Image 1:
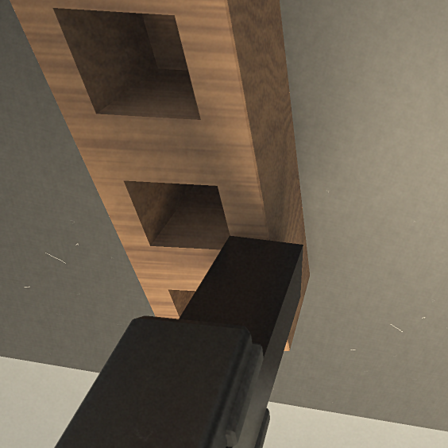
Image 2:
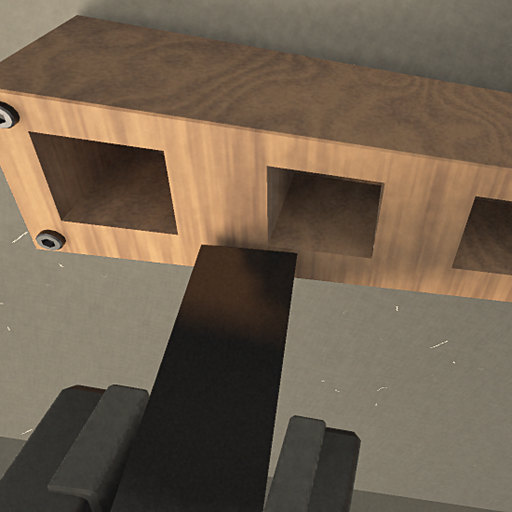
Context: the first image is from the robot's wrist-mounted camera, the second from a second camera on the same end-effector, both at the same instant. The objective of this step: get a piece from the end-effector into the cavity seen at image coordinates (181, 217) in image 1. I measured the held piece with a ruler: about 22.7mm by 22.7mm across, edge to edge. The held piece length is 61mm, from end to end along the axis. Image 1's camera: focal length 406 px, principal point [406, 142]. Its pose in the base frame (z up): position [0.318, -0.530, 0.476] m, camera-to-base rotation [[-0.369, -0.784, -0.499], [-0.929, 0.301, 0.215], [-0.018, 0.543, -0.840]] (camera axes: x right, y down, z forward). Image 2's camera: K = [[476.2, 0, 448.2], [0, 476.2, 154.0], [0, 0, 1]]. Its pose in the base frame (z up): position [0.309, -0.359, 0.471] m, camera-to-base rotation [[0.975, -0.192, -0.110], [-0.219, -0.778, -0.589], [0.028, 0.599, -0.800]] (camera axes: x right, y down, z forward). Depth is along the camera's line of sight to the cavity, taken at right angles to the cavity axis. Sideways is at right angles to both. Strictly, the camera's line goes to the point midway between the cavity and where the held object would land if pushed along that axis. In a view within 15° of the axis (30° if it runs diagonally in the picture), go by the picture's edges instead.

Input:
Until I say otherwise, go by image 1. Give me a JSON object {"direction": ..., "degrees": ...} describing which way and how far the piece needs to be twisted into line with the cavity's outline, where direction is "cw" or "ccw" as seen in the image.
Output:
{"direction": "ccw", "degrees": 6}

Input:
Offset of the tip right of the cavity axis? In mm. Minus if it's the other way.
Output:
29.7

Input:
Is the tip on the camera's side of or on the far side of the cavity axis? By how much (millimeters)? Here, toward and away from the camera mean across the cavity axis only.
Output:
4.6 mm to the far side

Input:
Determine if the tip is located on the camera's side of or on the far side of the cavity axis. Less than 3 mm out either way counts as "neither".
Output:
far side

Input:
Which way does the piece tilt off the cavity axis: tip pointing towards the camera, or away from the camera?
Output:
away

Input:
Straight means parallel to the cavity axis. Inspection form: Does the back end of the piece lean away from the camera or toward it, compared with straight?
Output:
The back end leans 6° toward the camera.

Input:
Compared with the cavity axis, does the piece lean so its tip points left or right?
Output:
right

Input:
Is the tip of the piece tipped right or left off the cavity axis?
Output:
right
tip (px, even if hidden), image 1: [267, 265]
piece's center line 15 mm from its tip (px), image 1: [251, 302]
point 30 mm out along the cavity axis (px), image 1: [122, 304]
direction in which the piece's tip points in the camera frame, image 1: [0.00, -0.44, 0.90]
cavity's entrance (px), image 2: [323, 216]
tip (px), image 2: [248, 274]
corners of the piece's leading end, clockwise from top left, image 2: [205, 244], [294, 252], [285, 300], [204, 295]
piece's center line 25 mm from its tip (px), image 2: [227, 364]
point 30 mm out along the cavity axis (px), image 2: [295, 324]
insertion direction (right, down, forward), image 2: [-0.03, -0.60, 0.80]
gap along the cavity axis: 1.4 mm
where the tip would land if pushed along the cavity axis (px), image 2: [249, 270]
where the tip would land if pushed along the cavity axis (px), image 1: [268, 262]
